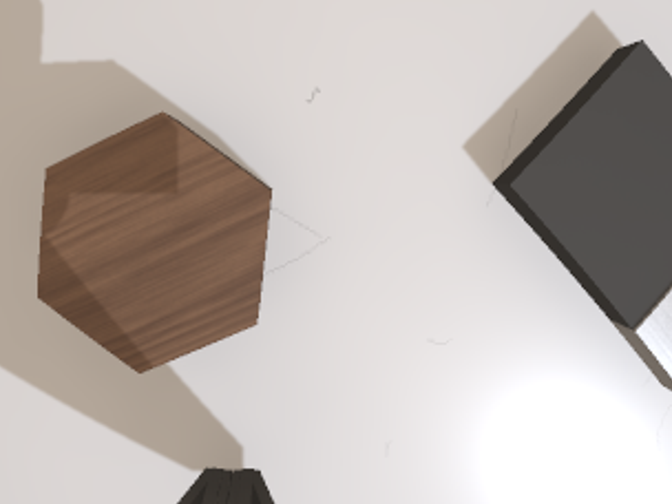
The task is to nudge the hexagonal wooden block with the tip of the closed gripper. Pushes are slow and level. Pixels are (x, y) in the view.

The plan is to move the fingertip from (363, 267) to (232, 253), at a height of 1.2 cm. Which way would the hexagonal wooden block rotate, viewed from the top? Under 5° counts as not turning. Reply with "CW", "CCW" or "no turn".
no turn
